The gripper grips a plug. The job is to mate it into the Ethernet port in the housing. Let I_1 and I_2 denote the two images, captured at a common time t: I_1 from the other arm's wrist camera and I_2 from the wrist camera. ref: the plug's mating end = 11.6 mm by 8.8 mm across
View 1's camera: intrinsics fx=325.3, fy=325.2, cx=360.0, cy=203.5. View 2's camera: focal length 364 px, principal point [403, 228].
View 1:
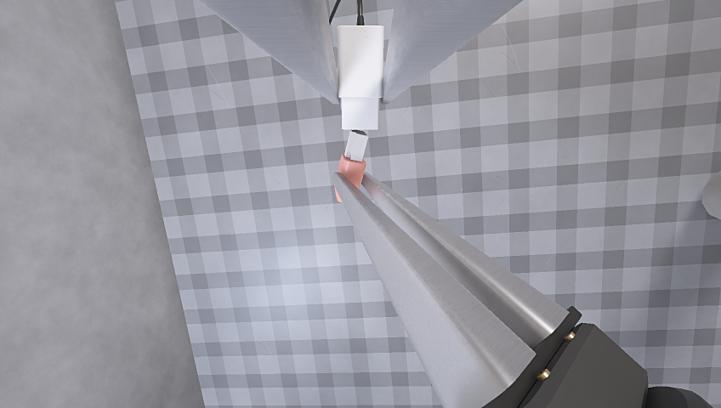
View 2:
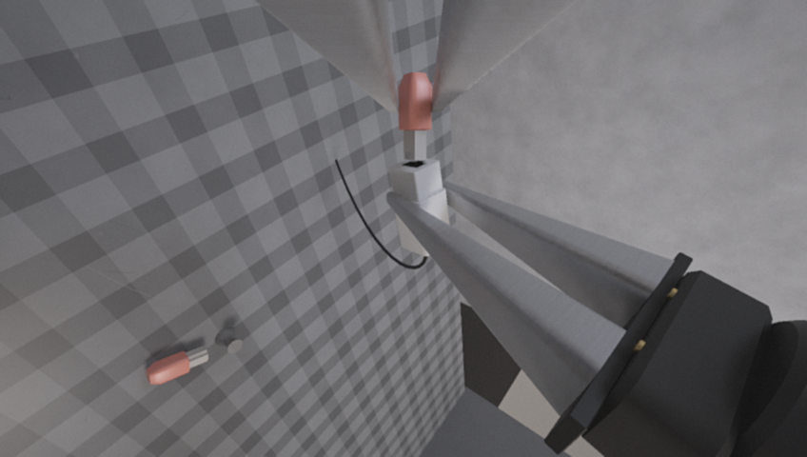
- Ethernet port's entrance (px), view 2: [413, 164]
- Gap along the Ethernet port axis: 2.7 mm
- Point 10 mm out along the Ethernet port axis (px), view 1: [360, 145]
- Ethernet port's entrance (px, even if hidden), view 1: [360, 127]
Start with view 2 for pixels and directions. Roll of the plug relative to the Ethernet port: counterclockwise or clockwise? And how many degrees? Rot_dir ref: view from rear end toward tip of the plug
Clockwise, 12.2 degrees
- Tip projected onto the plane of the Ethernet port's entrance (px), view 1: [360, 127]
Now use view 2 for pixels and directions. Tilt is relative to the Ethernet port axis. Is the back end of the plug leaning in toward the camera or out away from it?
away
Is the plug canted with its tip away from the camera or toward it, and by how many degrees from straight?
Tip toward the camera, 11.7°
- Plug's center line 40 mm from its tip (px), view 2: [414, 77]
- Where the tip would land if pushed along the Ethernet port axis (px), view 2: [415, 164]
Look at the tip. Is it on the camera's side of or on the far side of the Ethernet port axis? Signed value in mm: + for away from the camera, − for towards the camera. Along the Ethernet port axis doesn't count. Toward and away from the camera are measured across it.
-1.2
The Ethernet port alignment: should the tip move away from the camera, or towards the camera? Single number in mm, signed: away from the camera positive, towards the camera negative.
1.2
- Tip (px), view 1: [360, 132]
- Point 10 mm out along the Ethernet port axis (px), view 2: [410, 145]
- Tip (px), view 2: [414, 159]
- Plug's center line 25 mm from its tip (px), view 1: [350, 174]
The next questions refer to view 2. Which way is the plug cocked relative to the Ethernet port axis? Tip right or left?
Left
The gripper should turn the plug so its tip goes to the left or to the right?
So the tip goes to the right.
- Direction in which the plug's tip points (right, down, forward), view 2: [0.01, 0.96, 0.27]
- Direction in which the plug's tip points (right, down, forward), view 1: [0.25, -0.89, -0.38]
